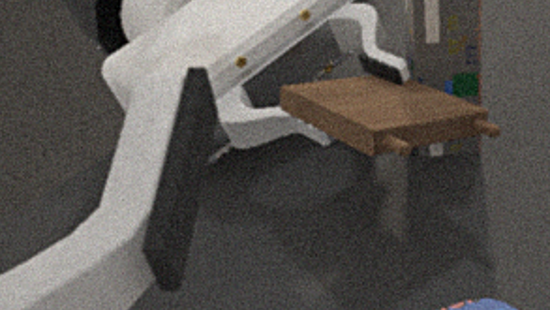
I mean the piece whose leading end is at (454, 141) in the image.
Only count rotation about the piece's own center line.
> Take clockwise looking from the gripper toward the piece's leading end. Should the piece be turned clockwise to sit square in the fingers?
yes
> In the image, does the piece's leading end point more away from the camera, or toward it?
toward
